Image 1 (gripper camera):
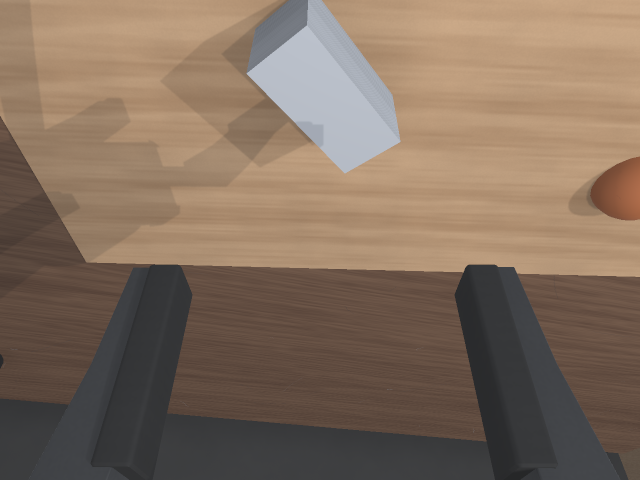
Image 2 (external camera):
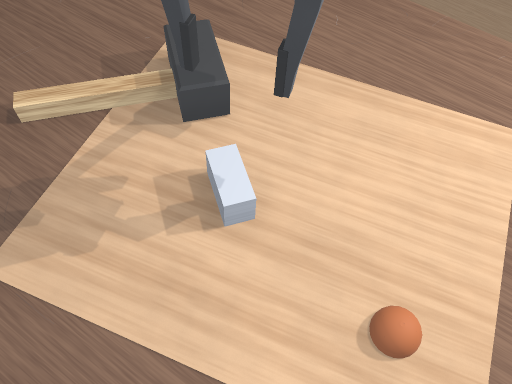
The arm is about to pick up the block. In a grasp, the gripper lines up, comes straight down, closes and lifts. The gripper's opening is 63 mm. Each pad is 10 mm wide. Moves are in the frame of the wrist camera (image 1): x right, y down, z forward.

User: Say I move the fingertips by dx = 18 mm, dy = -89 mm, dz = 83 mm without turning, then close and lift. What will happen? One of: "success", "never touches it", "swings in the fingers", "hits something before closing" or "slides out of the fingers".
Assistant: hits something before closing
